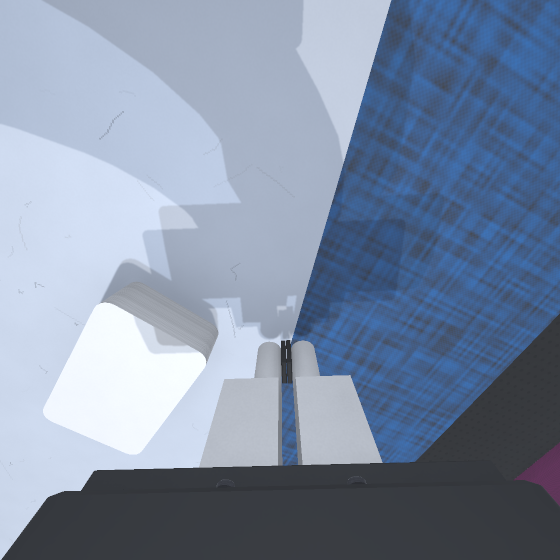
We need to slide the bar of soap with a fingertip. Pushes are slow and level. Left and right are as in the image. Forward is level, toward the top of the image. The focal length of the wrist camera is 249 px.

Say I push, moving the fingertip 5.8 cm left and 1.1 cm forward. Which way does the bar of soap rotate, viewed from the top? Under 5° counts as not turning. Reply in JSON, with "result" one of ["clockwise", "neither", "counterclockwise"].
{"result": "counterclockwise"}
